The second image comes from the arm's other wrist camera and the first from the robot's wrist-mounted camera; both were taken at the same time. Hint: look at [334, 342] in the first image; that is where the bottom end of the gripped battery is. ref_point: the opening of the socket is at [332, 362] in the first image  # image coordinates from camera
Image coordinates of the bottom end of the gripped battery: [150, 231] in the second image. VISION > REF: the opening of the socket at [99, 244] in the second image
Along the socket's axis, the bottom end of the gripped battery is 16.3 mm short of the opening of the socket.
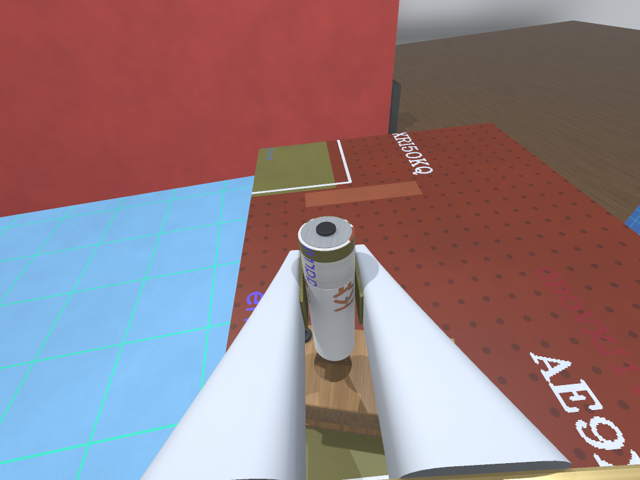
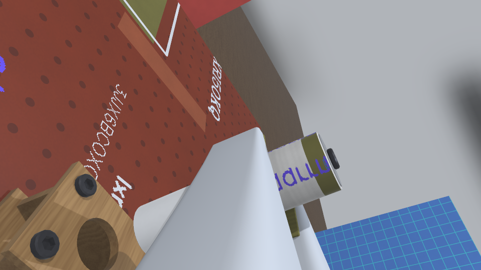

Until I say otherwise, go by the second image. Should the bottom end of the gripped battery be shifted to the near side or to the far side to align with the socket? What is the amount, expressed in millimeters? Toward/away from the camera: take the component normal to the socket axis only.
1 mm to the near side
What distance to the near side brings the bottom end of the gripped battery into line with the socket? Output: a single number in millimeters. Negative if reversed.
1
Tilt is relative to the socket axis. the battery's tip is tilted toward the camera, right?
yes
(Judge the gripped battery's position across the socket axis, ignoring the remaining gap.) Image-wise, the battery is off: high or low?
Low
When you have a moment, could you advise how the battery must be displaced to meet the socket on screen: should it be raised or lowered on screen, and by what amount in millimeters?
Raised, 1 mm
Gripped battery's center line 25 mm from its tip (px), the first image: [331, 296]
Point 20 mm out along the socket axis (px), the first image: [330, 337]
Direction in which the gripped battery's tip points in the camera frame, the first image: [0.08, 0.78, 0.62]
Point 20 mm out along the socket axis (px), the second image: [158, 224]
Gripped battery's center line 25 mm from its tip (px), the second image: [234, 198]
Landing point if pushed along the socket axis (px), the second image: [102, 247]
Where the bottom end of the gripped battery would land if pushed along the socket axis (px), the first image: [336, 362]
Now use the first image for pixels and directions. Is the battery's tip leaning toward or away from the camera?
It's leaning toward the camera.
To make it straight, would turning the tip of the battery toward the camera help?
No
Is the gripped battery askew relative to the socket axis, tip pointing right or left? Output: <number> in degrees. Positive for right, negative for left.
-1
